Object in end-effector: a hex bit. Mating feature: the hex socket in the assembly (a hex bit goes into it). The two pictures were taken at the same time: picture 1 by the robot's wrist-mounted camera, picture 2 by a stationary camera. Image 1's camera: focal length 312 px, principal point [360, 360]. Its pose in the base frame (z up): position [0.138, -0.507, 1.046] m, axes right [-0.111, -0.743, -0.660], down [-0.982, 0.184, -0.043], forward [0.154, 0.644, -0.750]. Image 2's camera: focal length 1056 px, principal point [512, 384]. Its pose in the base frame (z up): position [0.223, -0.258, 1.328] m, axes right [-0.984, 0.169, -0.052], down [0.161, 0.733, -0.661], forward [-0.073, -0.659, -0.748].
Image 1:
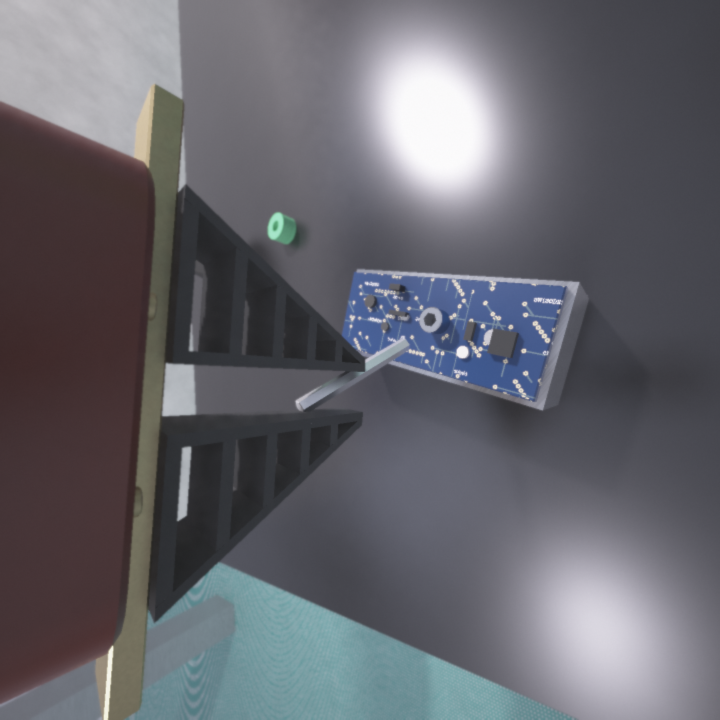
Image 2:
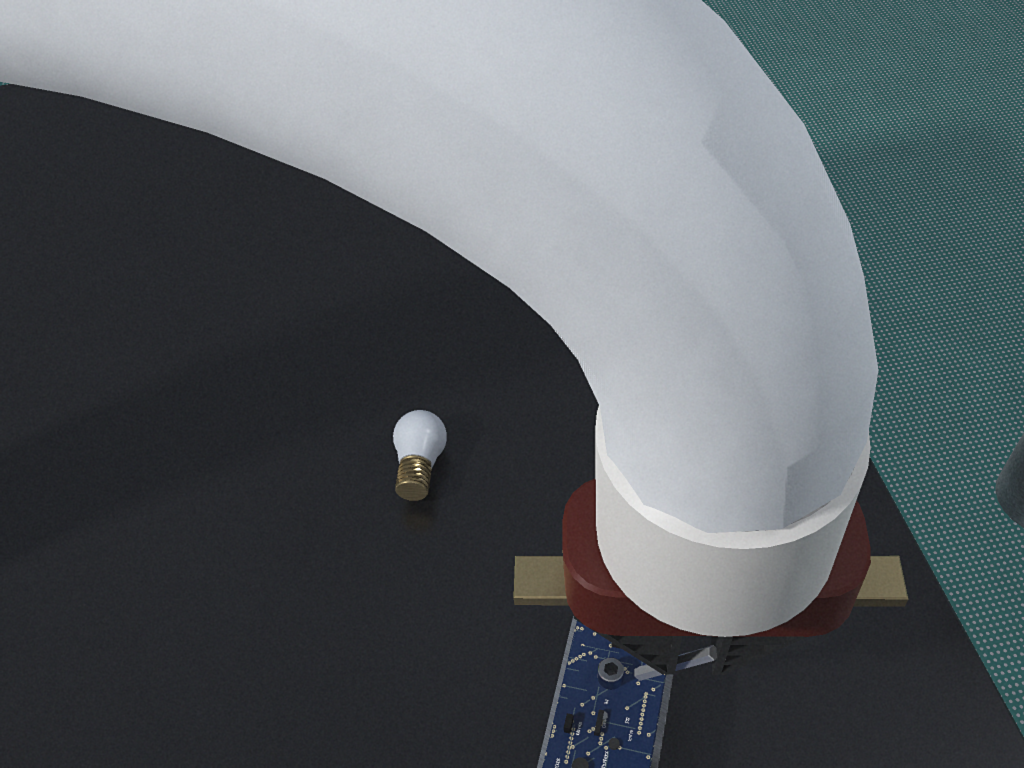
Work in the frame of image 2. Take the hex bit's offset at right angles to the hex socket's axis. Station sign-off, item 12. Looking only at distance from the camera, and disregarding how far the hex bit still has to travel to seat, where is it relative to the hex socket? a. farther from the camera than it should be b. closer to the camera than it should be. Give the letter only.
b
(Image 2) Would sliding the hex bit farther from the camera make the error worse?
No
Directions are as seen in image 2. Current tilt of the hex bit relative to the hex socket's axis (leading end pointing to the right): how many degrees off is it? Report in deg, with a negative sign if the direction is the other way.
-30
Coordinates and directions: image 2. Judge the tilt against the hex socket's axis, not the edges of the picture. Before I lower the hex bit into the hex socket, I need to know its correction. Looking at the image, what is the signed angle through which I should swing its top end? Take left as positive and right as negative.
30°
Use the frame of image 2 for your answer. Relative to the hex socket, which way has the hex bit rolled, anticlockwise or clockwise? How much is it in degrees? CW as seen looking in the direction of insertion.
anticlockwise, 12 deg
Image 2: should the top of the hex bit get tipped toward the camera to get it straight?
no
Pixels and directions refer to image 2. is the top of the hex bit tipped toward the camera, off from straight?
yes
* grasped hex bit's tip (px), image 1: [405, 344]
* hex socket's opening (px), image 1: [429, 319]
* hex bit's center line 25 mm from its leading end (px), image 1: [358, 372]
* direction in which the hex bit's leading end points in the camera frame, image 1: [0.76, -0.44, 0.48]
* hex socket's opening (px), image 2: [610, 668]
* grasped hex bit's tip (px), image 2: [639, 673]
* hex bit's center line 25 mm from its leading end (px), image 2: [674, 663]
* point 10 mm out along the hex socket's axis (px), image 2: [611, 657]
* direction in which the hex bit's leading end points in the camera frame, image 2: [-0.43, 0.37, 0.82]
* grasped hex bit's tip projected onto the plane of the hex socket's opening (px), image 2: [638, 683]
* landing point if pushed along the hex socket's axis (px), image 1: [416, 345]
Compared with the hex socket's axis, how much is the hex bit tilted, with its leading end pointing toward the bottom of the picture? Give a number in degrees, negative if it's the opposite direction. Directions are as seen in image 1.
-32
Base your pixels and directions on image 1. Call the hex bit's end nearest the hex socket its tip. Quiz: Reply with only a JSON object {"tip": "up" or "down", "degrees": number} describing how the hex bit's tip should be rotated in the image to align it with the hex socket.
{"tip": "down", "degrees": 32}
